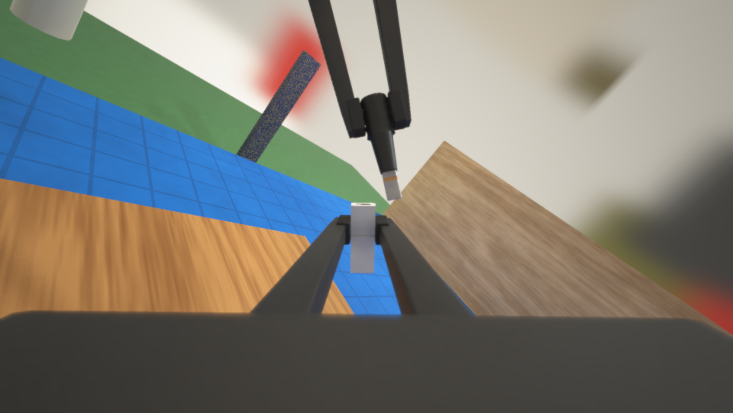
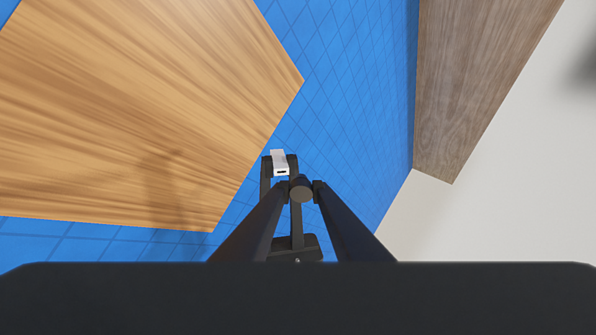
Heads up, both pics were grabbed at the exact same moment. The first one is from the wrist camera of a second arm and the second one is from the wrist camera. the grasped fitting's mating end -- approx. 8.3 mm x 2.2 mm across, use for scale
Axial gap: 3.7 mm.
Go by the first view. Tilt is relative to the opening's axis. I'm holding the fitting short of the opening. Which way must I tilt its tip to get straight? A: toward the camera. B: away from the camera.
B
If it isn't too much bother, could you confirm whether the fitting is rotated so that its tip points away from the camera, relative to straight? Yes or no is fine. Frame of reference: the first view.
No
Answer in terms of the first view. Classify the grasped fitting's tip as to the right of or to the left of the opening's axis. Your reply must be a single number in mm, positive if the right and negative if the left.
+17.3
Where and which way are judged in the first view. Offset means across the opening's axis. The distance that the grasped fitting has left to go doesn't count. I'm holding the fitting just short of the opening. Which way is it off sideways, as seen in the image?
Right.
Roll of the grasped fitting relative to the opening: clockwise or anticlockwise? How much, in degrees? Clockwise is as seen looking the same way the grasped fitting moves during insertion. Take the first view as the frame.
Hard to tell from this view: probably between 24 deg clockwise and 6 deg anticlockwise. I'd look again from closer, or from another side.
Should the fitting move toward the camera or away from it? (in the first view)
away
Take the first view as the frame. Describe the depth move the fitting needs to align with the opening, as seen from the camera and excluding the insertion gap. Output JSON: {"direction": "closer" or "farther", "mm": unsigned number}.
{"direction": "farther", "mm": 1.8}
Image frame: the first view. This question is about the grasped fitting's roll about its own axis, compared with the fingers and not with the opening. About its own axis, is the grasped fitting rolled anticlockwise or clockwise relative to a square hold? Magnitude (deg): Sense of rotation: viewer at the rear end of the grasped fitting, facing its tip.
Can't tell exactly from this view: probably between 19 deg clockwise and 11 deg anticlockwise. I'd look again from closer, or from another side.
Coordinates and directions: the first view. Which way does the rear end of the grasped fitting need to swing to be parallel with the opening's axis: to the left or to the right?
right
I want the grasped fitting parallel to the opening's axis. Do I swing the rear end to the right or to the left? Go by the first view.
right
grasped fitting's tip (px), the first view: [394, 199]
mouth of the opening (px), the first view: [363, 204]
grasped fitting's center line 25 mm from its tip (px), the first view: [385, 156]
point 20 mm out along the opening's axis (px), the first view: [363, 168]
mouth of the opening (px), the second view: [281, 171]
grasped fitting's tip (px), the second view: [301, 175]
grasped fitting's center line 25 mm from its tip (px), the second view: [301, 181]
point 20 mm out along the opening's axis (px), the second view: [284, 184]
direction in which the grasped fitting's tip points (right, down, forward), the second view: [0.01, -0.17, 0.99]
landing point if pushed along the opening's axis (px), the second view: [300, 173]
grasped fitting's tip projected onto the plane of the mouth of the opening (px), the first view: [394, 205]
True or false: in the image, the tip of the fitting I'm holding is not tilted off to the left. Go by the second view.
True
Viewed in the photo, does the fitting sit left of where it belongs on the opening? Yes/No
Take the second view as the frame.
No
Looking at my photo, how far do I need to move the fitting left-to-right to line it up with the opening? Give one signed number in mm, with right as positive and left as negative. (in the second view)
-15.7 mm
